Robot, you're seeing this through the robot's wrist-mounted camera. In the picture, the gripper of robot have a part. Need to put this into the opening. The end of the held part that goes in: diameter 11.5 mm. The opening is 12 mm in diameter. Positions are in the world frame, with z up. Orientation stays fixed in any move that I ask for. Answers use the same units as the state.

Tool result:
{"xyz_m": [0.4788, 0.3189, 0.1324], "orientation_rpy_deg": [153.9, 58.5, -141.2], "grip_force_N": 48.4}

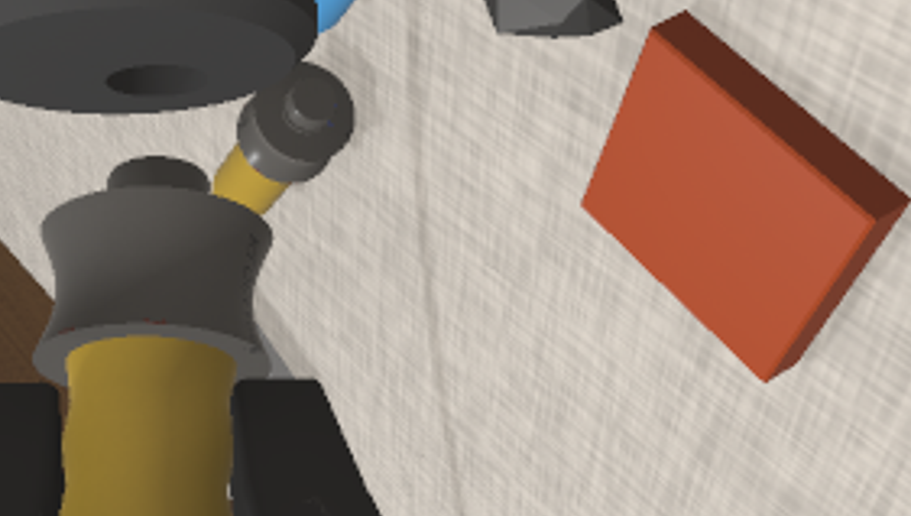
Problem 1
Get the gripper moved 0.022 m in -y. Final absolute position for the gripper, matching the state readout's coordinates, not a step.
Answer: [0.4788, 0.2969, 0.1324]
